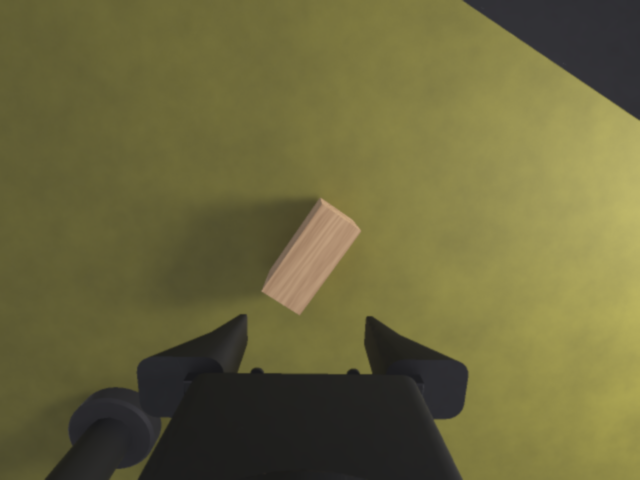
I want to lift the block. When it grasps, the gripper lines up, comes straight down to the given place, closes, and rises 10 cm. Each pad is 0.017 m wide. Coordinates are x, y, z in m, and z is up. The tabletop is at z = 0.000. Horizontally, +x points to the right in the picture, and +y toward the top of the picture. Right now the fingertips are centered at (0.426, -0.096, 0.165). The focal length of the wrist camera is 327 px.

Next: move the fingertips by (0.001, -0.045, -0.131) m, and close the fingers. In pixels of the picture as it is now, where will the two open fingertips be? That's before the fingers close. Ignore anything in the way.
(277, 305) and (341, 306)

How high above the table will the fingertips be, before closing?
0.034 m

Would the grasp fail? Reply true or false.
true

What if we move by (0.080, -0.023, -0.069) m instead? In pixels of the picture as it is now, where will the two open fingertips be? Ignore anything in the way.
(376, 311) and (456, 312)

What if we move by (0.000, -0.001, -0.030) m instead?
(256, 306) and (356, 307)

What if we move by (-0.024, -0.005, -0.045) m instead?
(223, 302) and (316, 304)
